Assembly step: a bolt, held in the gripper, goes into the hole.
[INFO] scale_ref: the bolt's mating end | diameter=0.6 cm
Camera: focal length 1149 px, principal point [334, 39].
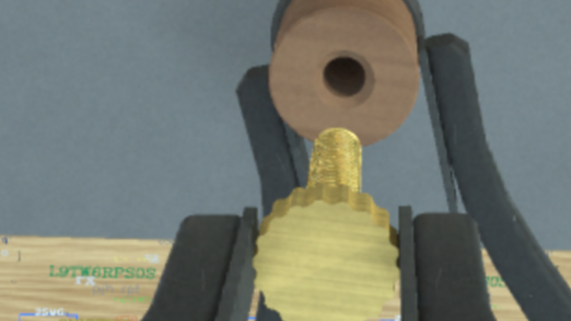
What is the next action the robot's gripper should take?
It's lined up and straight, so push it straight in.
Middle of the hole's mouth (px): [343, 80]
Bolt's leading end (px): [337, 149]
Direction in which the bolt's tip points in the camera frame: [0.04, -0.30, 0.95]
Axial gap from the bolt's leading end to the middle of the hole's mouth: 24.8 mm
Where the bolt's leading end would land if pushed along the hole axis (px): [343, 79]
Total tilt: 0 degrees
